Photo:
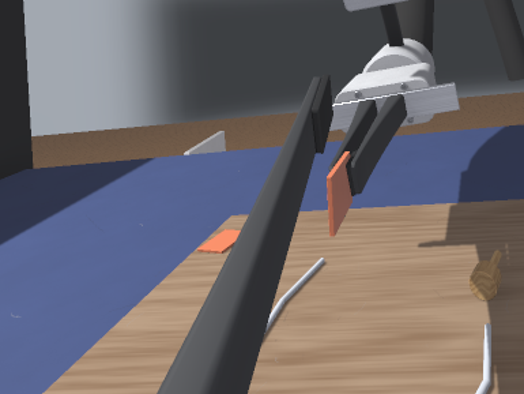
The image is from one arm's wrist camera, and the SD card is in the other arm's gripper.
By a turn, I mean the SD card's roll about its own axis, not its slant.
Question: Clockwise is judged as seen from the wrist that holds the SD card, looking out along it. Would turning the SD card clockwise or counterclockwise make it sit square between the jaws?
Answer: Clockwise

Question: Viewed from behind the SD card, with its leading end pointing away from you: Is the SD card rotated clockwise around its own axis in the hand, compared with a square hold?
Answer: No

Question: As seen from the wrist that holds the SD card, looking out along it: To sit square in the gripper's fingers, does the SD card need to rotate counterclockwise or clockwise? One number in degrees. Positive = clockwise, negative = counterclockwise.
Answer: 7.4

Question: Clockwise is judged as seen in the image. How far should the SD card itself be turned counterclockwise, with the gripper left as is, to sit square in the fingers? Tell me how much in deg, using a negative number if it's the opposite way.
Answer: 7.4
